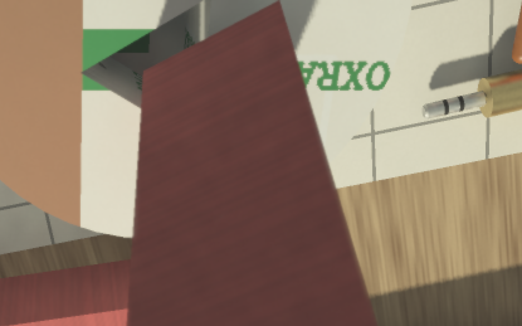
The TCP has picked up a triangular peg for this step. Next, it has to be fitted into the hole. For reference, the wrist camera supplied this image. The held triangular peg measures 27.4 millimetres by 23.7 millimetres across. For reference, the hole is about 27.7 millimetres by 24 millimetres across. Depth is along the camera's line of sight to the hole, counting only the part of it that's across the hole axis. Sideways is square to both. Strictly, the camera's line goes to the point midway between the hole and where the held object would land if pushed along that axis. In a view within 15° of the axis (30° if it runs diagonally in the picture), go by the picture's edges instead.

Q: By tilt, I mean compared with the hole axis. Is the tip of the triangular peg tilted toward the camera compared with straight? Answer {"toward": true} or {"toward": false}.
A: {"toward": true}

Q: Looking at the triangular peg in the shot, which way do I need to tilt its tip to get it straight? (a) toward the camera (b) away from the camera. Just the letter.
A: b

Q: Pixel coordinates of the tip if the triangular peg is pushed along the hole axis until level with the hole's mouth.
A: (224, 70)

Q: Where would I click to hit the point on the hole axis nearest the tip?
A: (165, 76)

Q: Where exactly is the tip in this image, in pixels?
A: (226, 73)

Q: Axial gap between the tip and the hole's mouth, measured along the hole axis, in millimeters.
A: Unclear when looking along the axis: roughly 0 to 18 mm. A side view would settle it.

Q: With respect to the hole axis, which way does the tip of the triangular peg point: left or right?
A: right

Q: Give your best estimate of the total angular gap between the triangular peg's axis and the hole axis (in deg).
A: 9 degrees
